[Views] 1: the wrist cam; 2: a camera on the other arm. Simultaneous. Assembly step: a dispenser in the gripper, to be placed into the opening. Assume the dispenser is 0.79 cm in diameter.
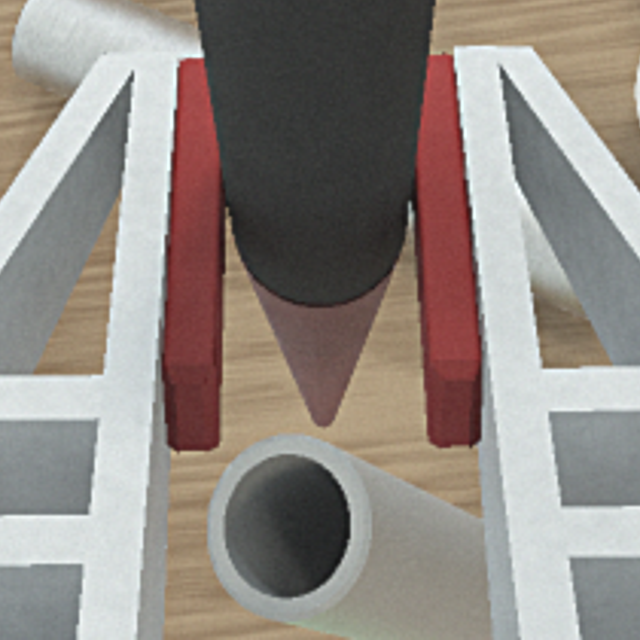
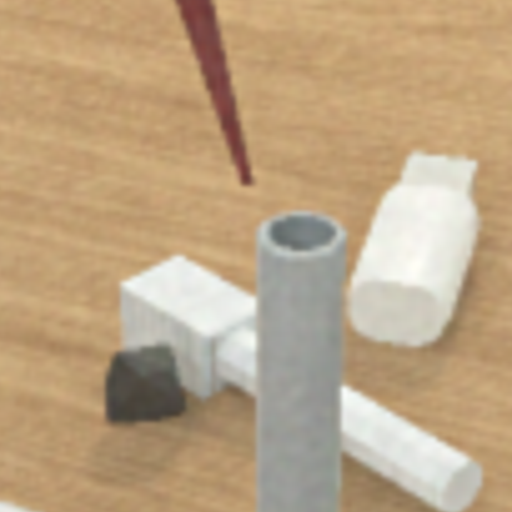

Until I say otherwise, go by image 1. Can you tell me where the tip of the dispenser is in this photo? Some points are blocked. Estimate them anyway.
(323, 414)
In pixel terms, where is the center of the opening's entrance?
(286, 525)
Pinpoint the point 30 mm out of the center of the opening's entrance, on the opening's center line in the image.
(135, 470)
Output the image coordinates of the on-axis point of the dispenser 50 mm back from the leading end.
(319, 238)
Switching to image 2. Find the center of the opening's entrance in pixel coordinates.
(301, 232)
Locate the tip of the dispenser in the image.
(247, 184)
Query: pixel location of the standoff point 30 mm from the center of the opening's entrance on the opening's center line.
(303, 33)
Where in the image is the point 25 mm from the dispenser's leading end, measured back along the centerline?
(197, 11)
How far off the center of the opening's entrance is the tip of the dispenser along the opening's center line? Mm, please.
9 mm
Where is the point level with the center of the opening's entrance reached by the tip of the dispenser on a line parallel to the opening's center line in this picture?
(247, 244)
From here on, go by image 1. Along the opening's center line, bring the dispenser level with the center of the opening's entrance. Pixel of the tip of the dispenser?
(360, 434)
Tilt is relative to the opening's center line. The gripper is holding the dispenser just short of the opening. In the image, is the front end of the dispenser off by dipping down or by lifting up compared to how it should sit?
down
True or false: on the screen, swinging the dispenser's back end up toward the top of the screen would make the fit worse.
True
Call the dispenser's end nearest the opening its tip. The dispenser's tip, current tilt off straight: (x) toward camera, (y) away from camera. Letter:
y
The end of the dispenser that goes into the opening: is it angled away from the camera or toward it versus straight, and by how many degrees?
Away from the camera, 14°
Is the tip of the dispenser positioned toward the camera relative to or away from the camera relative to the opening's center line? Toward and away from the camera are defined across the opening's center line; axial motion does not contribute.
Toward
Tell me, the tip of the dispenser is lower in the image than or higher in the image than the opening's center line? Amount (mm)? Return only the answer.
Higher, 7 mm
